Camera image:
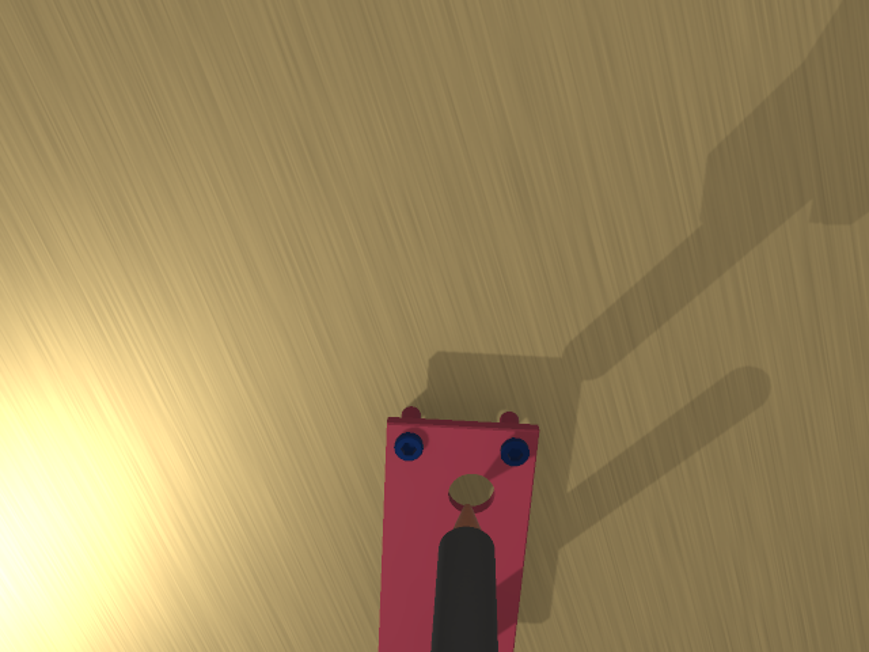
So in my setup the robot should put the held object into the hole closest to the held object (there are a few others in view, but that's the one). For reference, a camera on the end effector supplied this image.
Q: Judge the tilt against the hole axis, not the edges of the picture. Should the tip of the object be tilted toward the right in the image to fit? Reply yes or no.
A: no
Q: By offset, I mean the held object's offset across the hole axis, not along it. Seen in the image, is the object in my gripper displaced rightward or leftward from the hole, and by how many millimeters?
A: Leftward, 1.2 mm
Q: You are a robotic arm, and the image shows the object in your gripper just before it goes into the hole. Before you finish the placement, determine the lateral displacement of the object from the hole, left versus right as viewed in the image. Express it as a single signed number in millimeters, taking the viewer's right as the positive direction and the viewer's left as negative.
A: -1.2 mm
